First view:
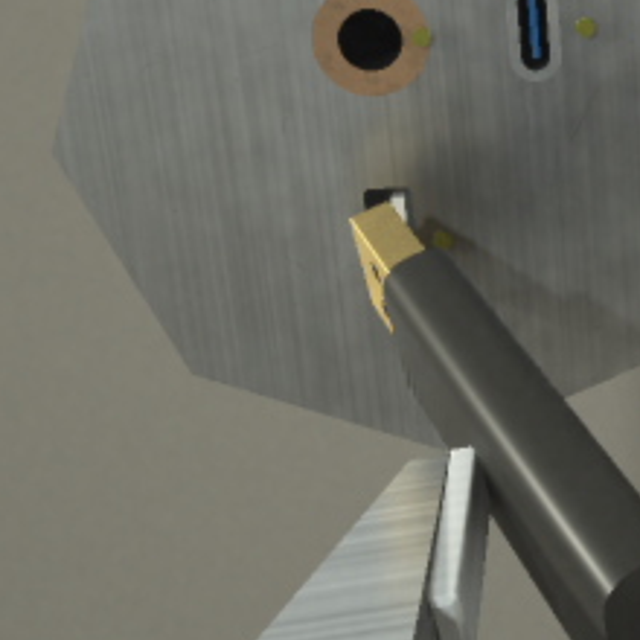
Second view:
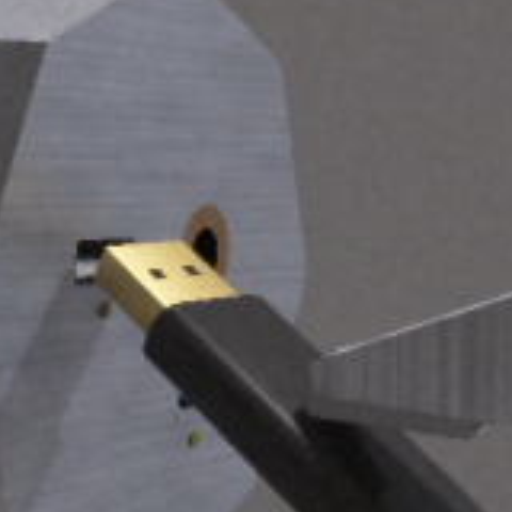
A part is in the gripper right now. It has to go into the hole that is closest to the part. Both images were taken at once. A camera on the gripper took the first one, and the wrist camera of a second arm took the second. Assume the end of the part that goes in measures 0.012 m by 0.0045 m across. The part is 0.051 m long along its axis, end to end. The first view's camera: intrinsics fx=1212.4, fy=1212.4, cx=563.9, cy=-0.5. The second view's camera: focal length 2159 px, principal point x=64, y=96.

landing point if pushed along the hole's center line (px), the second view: x=109, y=255
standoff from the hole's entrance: 3.7 mm
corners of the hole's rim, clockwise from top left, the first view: x=362, y=189, x=410, y=186, x=421, y=294, x=375, y=296
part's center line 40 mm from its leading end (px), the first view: x=571, y=522
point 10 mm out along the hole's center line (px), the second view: x=182, y=270
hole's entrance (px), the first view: x=392, y=242
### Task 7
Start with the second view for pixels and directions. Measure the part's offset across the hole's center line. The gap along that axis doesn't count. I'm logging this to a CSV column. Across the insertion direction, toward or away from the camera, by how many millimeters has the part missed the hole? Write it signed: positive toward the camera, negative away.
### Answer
-0.6
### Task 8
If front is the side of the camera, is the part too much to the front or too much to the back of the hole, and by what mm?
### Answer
Too much to the back, 0.6 mm.
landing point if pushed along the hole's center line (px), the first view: x=385, y=237
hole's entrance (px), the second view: x=105, y=261
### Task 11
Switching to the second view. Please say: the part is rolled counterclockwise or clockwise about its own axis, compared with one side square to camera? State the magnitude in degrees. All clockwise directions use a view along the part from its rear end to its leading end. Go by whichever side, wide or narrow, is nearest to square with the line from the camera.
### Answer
counterclockwise, 34 deg
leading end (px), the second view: x=137, y=258
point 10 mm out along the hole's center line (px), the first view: x=377, y=286
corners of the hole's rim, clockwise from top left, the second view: x=77, y=240, x=135, y=237, x=133, y=282, x=74, y=287
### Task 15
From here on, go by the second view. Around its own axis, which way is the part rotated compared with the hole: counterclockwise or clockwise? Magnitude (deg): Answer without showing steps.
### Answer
counterclockwise, 7 deg
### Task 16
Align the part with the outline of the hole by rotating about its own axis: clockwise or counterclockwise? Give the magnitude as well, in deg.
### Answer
clockwise, 7 deg
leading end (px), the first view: x=380, y=252
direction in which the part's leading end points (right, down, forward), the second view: [-0.57, -0.54, 0.62]
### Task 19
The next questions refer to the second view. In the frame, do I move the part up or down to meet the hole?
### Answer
down
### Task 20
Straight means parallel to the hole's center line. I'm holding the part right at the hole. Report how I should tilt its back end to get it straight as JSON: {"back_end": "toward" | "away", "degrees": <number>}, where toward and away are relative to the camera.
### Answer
{"back_end": "away", "degrees": 10}
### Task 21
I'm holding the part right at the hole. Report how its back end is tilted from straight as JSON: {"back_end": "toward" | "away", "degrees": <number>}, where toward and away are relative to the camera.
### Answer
{"back_end": "toward", "degrees": 10}
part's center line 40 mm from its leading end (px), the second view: x=370, y=492
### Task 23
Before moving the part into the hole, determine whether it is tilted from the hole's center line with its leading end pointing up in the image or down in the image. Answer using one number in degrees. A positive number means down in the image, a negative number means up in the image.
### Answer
-31
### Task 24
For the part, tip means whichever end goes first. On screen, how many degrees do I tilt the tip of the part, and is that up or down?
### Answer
31°, down
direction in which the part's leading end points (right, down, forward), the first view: [-0.50, -0.37, 0.78]
